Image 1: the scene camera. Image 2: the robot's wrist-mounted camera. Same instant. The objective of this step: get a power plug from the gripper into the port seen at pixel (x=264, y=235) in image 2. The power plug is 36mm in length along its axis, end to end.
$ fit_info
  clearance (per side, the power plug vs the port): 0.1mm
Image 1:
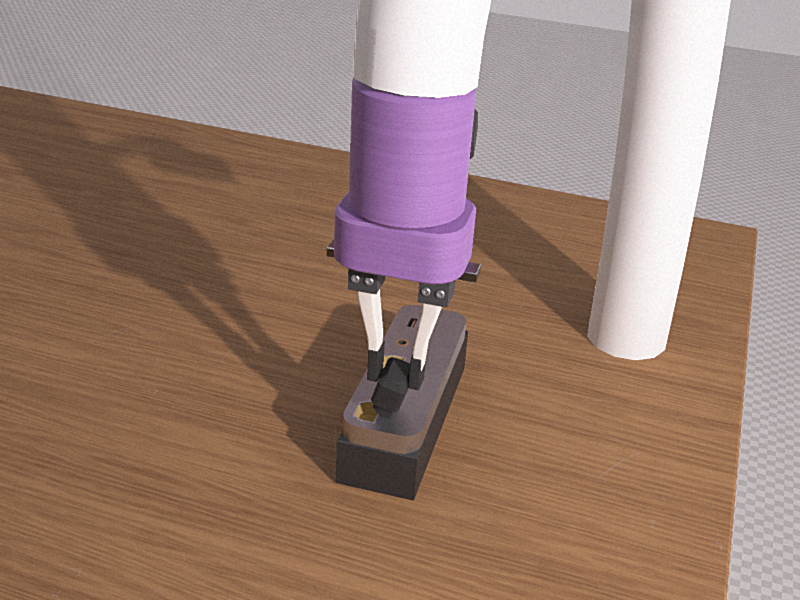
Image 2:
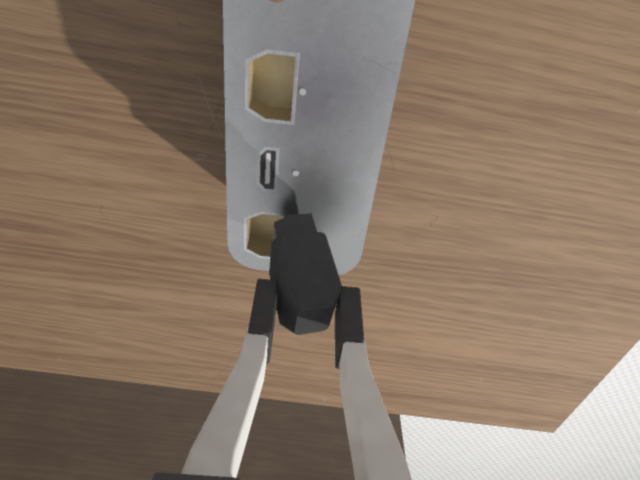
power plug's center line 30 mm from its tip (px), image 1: (397, 375)
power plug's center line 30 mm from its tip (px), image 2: (309, 305)
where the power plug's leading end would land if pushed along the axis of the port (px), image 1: (384, 408)
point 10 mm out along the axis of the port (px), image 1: (368, 397)
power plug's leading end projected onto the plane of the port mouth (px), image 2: (291, 225)
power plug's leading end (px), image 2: (290, 232)
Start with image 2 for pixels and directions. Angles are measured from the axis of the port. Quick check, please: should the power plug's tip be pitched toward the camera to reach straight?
No
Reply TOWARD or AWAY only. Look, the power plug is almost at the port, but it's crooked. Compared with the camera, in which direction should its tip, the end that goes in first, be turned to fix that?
AWAY
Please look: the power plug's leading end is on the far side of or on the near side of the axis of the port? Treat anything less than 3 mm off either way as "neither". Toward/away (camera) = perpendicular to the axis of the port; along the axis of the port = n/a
near side
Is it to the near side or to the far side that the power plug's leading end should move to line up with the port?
far side
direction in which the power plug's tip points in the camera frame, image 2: [-0.24, -0.78, 0.59]
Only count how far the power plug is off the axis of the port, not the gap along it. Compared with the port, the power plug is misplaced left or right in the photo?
Right
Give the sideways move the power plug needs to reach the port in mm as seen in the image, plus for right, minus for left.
-9.0 mm
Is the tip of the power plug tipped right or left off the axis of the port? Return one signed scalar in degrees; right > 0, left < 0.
-17
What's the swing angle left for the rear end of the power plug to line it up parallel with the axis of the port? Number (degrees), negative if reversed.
+17
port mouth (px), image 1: (367, 410)
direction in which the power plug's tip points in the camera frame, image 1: [-0.25, 0.64, 0.73]
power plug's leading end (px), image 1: (385, 403)
